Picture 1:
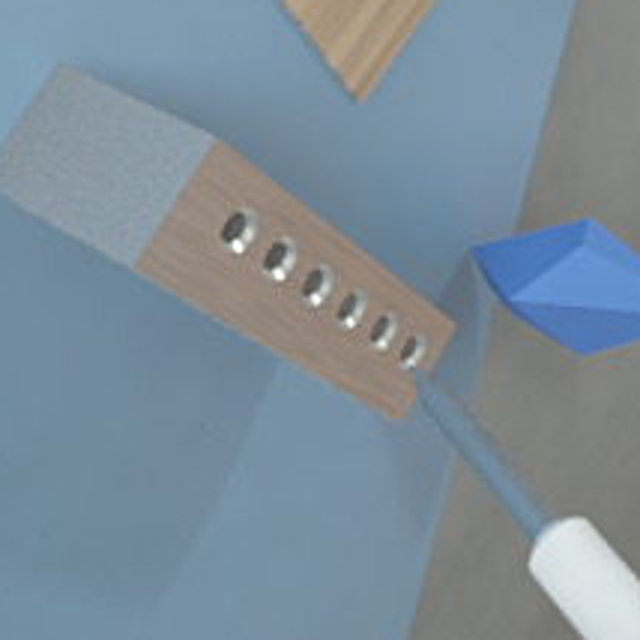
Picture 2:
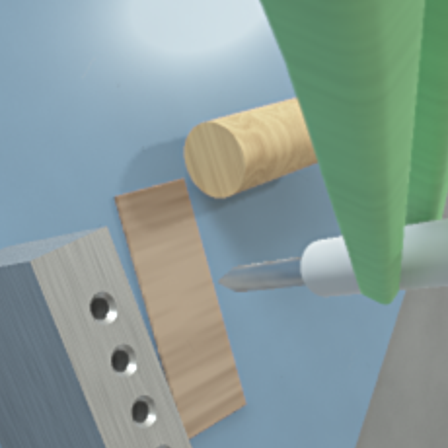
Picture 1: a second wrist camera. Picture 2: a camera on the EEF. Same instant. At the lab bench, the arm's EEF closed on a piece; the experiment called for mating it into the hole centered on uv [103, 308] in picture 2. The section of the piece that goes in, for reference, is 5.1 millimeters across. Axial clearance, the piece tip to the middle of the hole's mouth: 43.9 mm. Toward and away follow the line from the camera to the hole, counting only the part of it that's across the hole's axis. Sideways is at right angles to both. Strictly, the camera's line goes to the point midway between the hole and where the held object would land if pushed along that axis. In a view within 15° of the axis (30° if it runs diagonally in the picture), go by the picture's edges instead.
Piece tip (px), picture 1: (410, 366)
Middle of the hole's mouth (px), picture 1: (239, 230)
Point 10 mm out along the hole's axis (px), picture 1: (282, 253)
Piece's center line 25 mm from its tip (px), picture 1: (506, 482)
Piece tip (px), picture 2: (219, 281)
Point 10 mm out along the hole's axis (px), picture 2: (133, 304)
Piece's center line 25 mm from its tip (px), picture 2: (285, 273)
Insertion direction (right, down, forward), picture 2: [-0.84, 0.12, 0.53]
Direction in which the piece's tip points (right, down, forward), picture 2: [-0.63, 0.09, 0.77]
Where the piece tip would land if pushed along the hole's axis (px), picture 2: (76, 302)
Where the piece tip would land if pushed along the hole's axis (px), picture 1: (203, 255)

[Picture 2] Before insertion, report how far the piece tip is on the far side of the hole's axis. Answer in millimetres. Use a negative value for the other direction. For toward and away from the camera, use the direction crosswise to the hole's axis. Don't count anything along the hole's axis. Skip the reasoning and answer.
-7.4

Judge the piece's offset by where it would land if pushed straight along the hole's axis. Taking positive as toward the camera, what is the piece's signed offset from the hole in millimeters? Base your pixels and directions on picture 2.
+7.4 mm

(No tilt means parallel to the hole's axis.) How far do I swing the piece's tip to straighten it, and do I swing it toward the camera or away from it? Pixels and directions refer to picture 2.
19°, toward the camera

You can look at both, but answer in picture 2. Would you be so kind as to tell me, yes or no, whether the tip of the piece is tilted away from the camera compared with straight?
Yes

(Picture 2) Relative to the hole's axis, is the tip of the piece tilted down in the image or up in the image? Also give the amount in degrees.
1° up

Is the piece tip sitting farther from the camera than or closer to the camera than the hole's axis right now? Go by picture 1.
Closer

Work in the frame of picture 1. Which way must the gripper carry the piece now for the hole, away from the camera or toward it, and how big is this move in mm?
Away from the camera, 4.6 mm.
